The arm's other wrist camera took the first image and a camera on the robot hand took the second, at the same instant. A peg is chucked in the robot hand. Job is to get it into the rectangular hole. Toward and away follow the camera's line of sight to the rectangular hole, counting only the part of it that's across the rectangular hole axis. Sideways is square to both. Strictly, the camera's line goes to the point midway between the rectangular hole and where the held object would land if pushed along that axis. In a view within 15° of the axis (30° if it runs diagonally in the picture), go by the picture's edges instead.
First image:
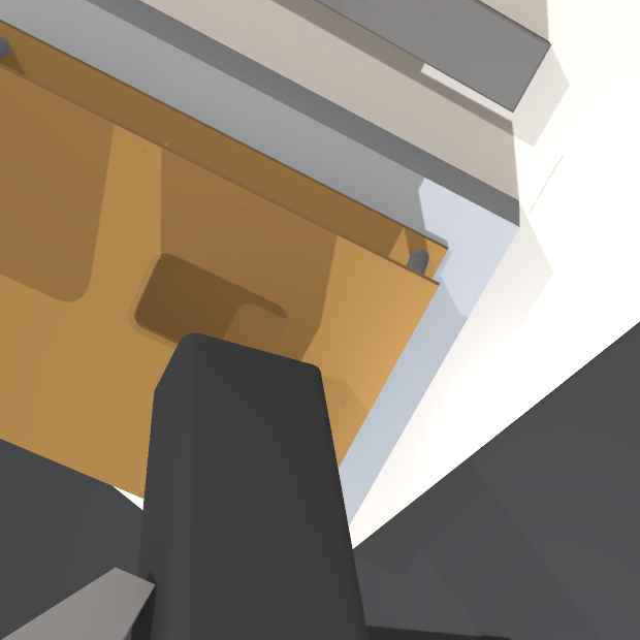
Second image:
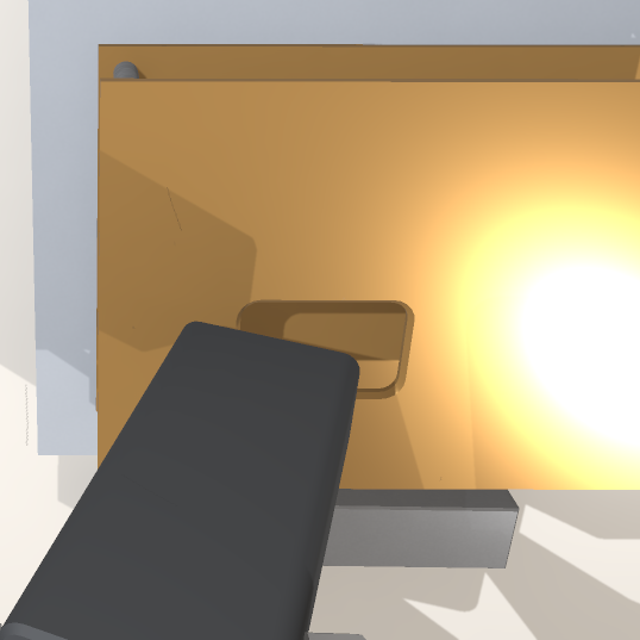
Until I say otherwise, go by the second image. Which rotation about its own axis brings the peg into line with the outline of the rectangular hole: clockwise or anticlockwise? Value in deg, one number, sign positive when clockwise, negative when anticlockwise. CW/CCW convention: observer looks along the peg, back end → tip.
-2
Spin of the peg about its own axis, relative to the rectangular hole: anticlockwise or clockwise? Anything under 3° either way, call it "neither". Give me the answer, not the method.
neither
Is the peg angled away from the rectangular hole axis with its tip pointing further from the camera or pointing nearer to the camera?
further
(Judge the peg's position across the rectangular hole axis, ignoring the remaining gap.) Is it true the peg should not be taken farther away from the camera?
No
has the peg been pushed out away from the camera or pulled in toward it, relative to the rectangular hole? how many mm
pulled in toward the camera, 7 mm
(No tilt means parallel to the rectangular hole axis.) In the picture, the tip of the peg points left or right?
right
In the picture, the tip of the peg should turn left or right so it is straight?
left
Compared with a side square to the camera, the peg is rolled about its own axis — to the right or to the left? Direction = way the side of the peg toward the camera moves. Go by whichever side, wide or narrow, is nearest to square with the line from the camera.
left
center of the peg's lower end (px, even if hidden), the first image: (240, 381)
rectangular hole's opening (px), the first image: (208, 319)
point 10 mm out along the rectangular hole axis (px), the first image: (192, 337)
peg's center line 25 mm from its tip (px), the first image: (243, 461)
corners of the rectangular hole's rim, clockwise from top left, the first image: (159, 252), (289, 314), (255, 382), (127, 324)
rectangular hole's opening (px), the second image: (322, 350)
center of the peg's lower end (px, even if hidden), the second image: (265, 382)
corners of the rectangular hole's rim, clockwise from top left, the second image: (242, 304), (411, 305), (398, 394), (236, 394)
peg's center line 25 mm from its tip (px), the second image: (233, 463)
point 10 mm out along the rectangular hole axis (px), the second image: (335, 379)
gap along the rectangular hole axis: 14 mm
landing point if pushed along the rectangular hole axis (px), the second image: (251, 340)
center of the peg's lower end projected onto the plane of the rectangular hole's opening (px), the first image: (259, 352)
